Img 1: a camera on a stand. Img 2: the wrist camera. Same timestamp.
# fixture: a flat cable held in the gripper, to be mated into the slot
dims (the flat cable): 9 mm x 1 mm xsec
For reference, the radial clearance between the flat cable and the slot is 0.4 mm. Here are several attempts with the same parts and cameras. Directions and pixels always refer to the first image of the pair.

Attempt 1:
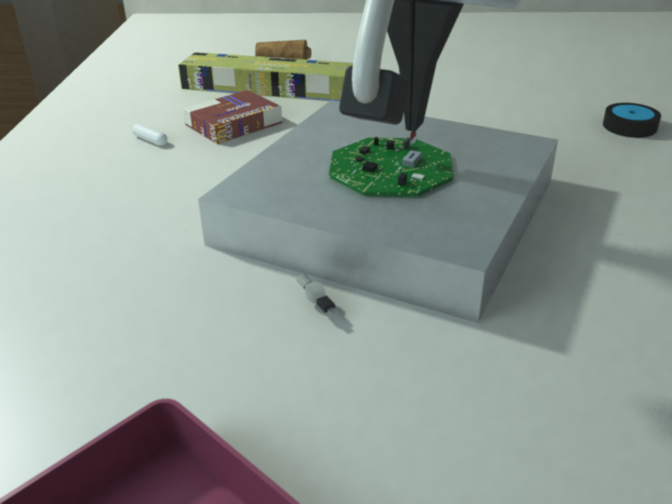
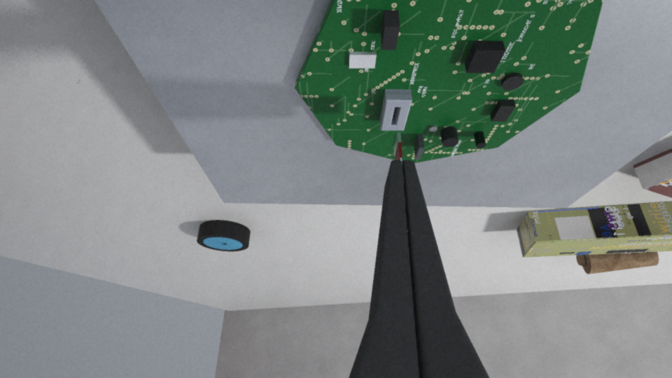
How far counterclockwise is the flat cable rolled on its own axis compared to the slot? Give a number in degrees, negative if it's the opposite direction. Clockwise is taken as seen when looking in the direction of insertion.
0.0
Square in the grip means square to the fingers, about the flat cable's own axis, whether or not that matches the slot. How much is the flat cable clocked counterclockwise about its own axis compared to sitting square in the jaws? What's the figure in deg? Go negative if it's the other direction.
0.0
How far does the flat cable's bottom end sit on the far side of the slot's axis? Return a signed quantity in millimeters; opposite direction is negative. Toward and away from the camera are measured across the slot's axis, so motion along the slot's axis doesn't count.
0
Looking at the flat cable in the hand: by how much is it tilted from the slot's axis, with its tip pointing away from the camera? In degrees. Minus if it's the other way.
0.0
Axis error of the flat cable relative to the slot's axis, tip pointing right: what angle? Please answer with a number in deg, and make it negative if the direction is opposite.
0.0
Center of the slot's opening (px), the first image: (412, 155)

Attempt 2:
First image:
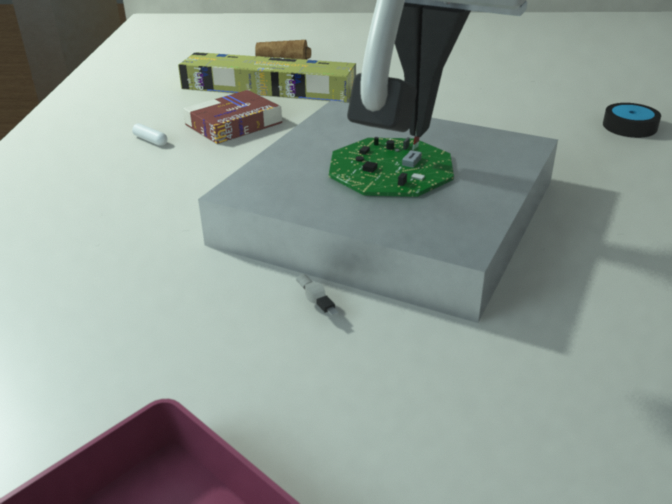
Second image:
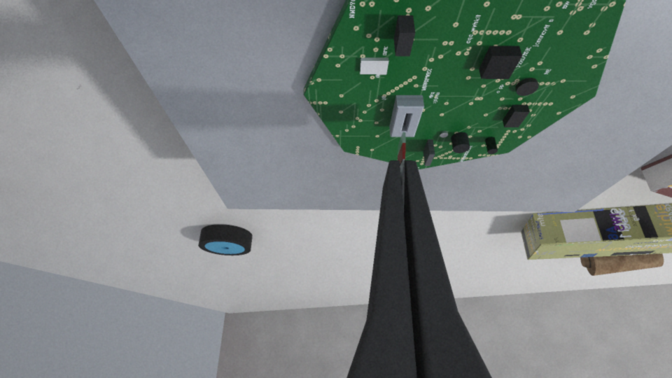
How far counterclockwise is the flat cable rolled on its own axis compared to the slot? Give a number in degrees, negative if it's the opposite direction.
-1.2
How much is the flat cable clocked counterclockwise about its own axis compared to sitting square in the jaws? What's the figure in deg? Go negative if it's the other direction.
-1.1
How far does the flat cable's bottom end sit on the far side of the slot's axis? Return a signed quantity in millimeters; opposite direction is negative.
0
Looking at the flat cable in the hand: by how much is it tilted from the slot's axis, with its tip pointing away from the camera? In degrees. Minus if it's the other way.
-2.9
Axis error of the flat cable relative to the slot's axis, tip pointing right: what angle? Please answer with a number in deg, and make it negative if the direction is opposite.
-5.7
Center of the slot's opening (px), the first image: (412, 155)

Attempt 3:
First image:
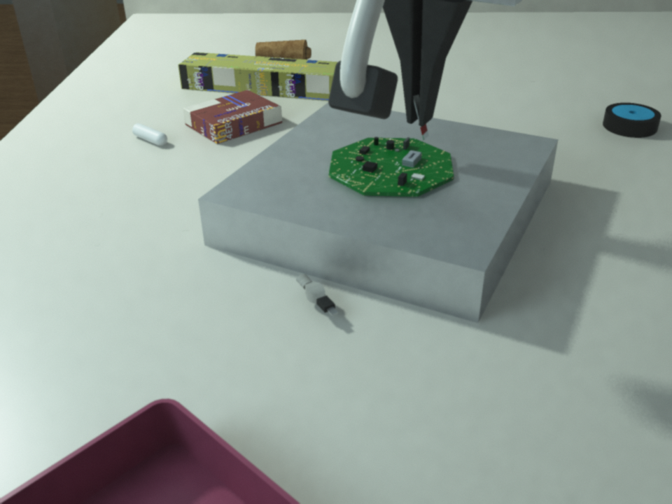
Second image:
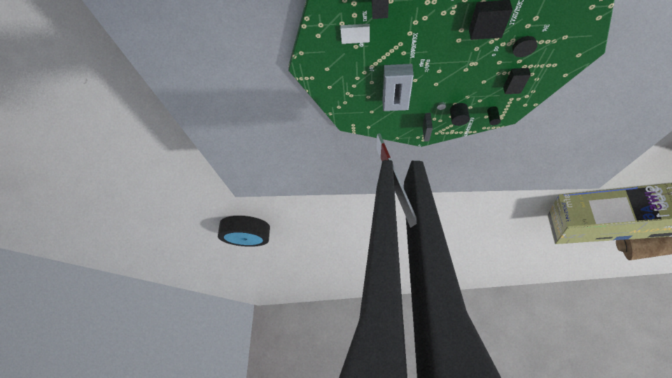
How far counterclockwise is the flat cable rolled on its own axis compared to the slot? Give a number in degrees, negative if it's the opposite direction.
-0.7
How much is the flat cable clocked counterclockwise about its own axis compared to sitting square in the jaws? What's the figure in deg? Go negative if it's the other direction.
4.4
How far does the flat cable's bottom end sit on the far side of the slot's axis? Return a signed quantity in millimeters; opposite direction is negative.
7
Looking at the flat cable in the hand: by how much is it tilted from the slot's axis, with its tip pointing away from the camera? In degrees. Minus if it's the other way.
-6.1
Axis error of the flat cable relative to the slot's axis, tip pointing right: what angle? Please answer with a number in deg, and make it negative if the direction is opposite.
16.6
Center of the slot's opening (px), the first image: (412, 155)

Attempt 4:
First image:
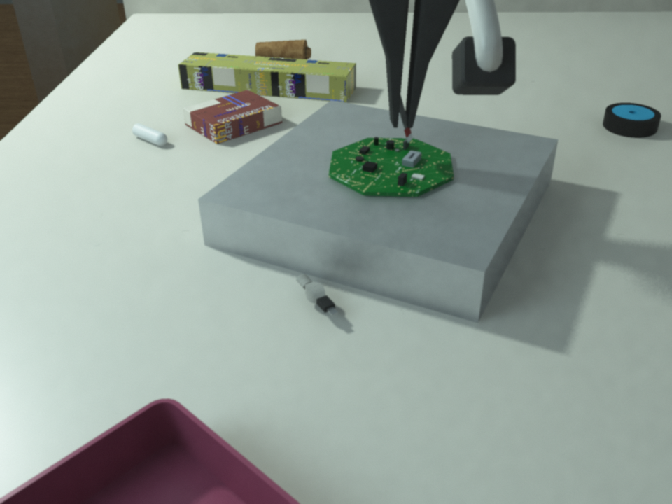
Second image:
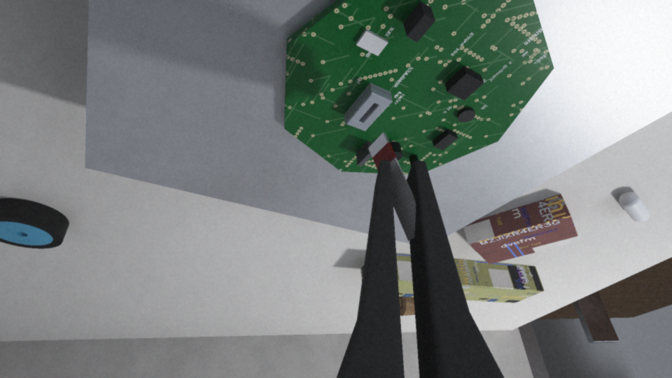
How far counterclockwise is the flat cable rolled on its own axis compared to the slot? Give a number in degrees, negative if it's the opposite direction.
2.2
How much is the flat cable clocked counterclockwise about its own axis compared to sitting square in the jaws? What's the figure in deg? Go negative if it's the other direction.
-30.2
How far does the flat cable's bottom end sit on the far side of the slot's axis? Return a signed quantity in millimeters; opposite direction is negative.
1
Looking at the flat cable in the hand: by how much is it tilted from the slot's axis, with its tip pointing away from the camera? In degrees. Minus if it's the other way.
-7.1
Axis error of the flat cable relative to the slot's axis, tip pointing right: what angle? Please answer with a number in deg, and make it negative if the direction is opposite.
17.5
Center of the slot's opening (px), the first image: (412, 155)
